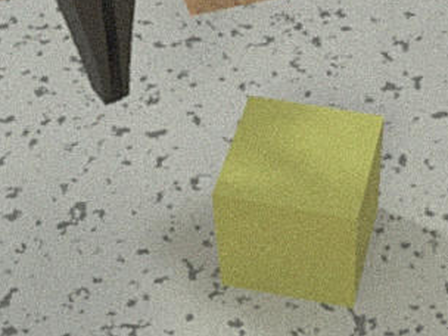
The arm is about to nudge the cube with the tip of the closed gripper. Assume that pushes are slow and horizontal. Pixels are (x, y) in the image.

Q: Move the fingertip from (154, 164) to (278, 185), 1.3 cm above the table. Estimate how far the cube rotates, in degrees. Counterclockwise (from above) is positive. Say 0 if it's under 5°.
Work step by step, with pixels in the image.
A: In the image, it goes mostly right.
The center of mass is at (301, 201). Projected to the push's height, it's at (301, 223).
The push's line passes above the center of mass.
Pushing right, above the center of mass, turns it clockwise.
Answer: -27
